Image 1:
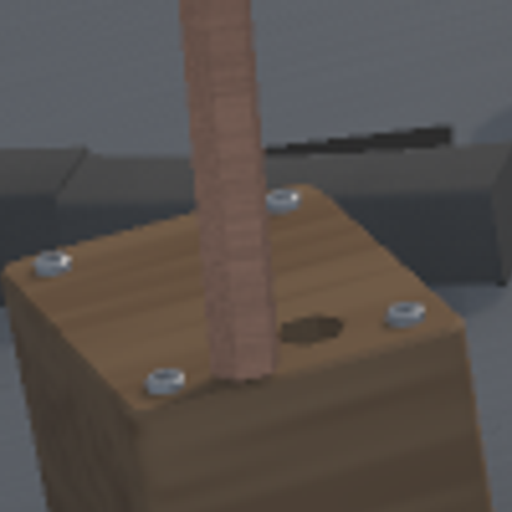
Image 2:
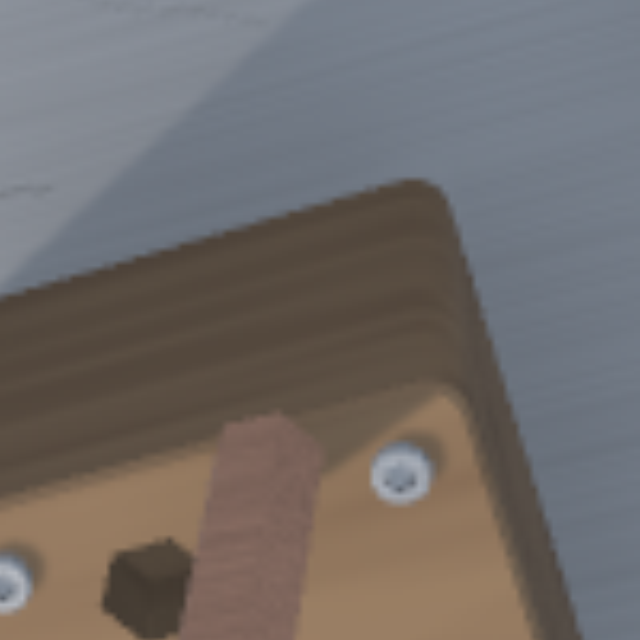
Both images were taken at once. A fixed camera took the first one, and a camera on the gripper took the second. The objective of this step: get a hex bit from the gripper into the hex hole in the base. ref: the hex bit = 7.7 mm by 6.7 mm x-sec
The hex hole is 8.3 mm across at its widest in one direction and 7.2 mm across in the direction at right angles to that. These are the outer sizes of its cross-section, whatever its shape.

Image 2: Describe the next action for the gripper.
Swing the hex bit's rear end 4 degrees right and 9 degrees to the near side, pivoting on its leading end. Shift the hex bit 6.7 mm left and 10.9 mm to the far side. Then push it straight in.
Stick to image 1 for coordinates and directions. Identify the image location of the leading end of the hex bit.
(246, 373)
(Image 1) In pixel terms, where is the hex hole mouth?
(310, 330)
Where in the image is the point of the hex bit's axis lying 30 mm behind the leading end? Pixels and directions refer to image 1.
(222, 92)
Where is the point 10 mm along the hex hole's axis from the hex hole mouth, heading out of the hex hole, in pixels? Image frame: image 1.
(295, 244)
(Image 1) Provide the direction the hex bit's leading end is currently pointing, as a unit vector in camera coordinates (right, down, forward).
[0.03, 0.92, 0.40]
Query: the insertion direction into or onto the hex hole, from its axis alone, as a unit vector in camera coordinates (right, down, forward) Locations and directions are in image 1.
[0.09, 0.83, 0.55]
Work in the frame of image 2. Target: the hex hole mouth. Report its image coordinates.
(158, 591)
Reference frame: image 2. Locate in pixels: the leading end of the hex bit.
(268, 456)
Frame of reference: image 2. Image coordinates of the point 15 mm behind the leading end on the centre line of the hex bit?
(244, 593)
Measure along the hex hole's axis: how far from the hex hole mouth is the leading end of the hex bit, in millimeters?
0.7 mm
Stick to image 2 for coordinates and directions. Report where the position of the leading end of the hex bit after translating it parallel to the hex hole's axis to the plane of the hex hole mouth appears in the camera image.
(268, 451)
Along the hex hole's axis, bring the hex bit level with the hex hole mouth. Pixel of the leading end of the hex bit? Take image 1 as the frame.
(247, 379)
